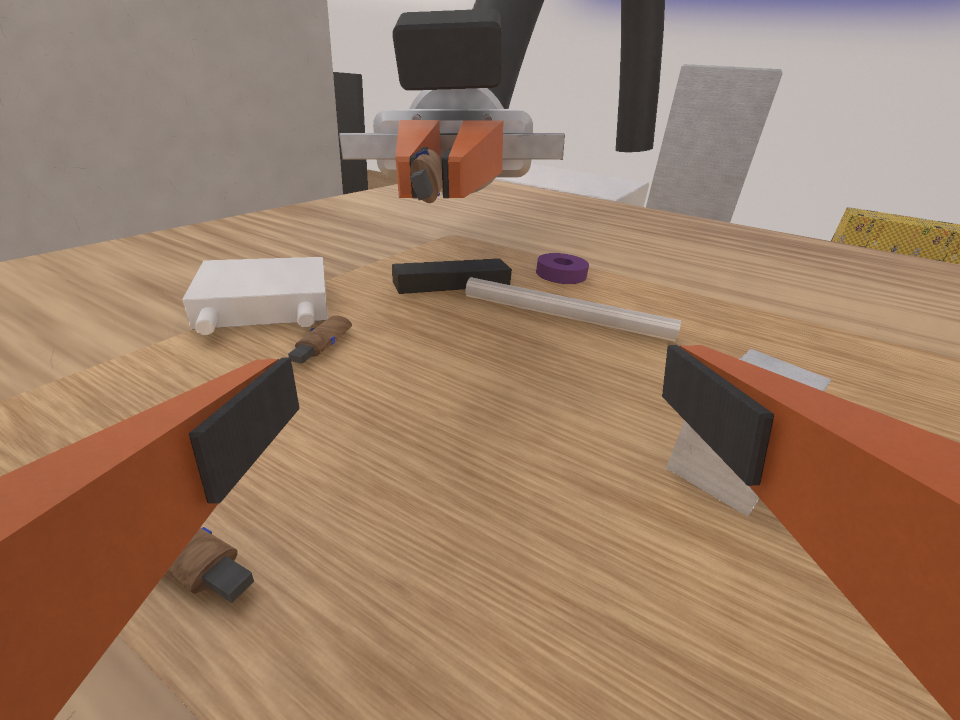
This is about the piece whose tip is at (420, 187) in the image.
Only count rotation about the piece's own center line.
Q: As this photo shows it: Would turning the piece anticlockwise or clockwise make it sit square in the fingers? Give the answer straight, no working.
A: Clockwise
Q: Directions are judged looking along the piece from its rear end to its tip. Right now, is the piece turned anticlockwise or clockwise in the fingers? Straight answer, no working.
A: Clockwise
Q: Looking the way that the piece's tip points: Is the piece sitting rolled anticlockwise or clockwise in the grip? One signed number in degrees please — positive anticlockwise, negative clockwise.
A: -18
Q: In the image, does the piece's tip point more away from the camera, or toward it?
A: Toward
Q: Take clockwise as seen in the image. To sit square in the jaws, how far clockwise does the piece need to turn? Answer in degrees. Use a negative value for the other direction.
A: +18
